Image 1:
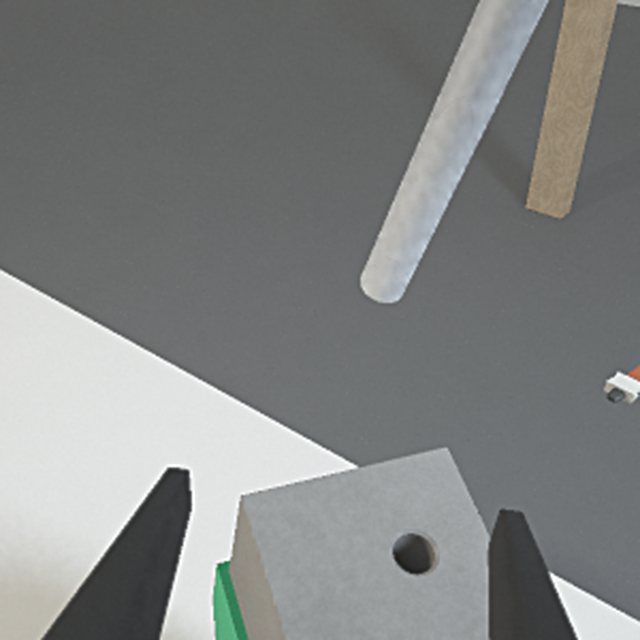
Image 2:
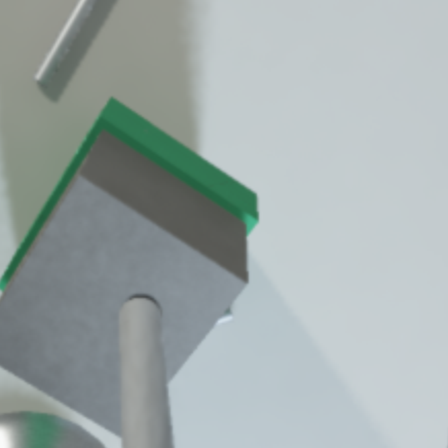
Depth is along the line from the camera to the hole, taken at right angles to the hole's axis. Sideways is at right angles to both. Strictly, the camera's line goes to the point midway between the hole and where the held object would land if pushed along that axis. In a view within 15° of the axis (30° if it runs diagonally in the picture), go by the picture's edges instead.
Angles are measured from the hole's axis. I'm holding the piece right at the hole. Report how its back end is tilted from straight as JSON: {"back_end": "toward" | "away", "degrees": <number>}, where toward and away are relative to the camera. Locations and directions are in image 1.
{"back_end": "away", "degrees": 6}
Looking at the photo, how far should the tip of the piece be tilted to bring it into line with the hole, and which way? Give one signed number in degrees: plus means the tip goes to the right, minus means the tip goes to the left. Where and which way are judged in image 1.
5°
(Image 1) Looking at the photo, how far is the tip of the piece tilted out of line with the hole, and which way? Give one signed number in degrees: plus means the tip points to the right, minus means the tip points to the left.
-5°
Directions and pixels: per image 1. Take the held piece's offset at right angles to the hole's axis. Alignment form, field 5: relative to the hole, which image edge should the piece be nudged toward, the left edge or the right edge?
Right edge
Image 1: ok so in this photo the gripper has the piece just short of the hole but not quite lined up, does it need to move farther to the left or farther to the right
farther to the right
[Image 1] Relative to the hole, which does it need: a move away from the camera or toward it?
toward
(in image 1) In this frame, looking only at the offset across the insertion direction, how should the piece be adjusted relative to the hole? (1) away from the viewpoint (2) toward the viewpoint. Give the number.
2
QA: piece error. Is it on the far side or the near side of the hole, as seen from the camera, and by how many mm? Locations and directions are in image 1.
Far side, 12 mm
